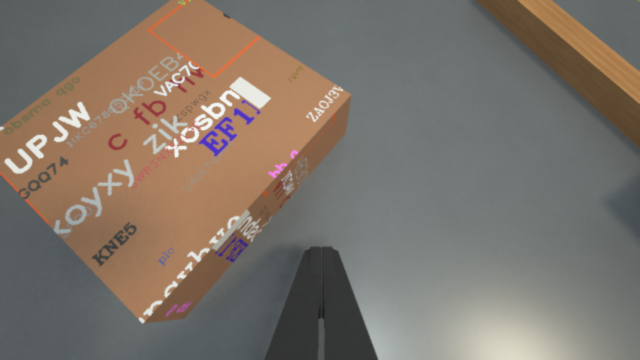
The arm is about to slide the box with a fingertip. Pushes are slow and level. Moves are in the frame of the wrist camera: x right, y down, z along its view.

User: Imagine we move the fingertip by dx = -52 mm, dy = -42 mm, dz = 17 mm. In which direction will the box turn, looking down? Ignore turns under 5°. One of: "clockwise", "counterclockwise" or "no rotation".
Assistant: no rotation

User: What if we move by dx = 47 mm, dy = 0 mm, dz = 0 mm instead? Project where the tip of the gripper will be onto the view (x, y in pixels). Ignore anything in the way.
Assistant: (413, 251)
